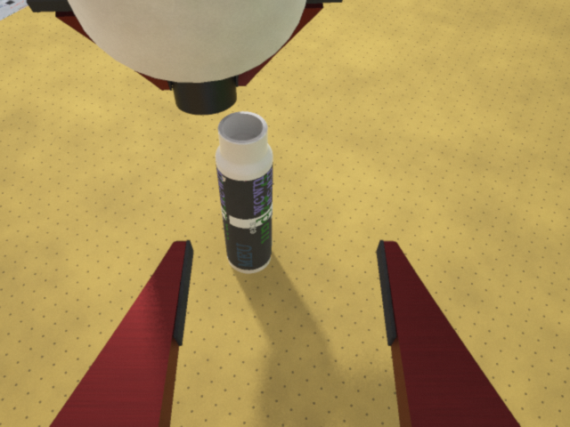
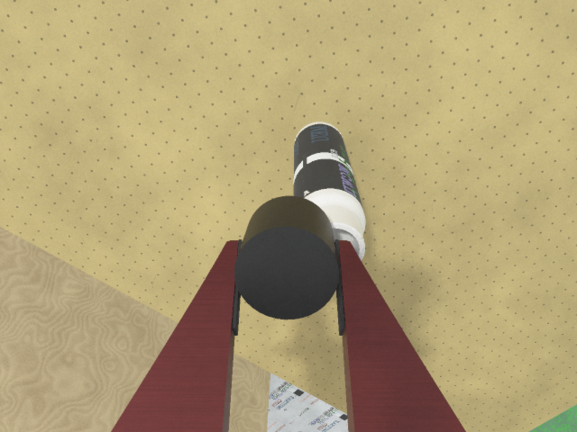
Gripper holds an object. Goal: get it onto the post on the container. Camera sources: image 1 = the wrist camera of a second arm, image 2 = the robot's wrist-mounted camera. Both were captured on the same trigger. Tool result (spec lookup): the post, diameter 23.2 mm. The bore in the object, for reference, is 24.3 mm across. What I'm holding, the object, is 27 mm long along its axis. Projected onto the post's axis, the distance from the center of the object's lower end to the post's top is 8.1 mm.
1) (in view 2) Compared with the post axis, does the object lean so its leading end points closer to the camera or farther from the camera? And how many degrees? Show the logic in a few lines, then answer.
Leading end at [289, 236]
20 mm back along its center line: [287, 263]
If it were straight, that would be at [288, 273]
The difference has a component of 9.2 px closer to the camera
At about 2.82 px/mm, that's 9.2 / 2.82 = 3.3 mm
Its tail end leans asin(3.3 / 20) = 9° that way, so its leading end points farther from the camera
So: farther, 9°
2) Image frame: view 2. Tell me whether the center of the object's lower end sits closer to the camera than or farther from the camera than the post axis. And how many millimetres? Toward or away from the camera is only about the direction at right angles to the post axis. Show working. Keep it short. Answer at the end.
View 2: leading end at [289, 236], post at [332, 250]
View 1: leading end at [206, 99], post at [242, 126]
Let g be the gap along the axis, d the offset away from view 2's camera, and s the offset to the right in view 2
s ≈ -14.5 mm
In view 2 it looks -6.5 mm out along the axis: 0.57 g + 0.82 d + 0.07 s = -6.5
In view 1 it looks 12.9 mm out along the axis: 0.76 g - 0.65 d + 0.09 s = 12.9
Solving: g = 8.1 mm, d = -12.3 mm
So: closer, 12.3 mm
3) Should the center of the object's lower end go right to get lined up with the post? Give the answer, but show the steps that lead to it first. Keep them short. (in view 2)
Leading end at [289, 236], post at [332, 250]
Gap along the axis ≈ 8.1 mm
Pushed straight on, it lands at [290, 223]
Its miss has a component of 41.2 px left
Scale that way ≈ 2.85 px/mm
Offset = 41.2 / 2.85 = 14.5 mm
So: yes
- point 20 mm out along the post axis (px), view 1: [240, 91]
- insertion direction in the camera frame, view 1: [-0.03, 0.62, 0.78]
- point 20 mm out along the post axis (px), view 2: [337, 286]
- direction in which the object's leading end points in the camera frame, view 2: [0.04, -0.35, 0.94]
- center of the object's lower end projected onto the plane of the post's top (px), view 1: [208, 113]
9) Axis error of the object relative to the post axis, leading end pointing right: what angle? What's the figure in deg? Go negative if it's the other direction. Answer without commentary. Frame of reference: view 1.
1
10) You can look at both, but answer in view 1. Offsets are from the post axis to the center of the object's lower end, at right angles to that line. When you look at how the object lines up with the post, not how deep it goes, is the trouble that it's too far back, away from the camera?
Yes
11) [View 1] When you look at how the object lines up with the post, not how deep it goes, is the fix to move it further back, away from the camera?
No
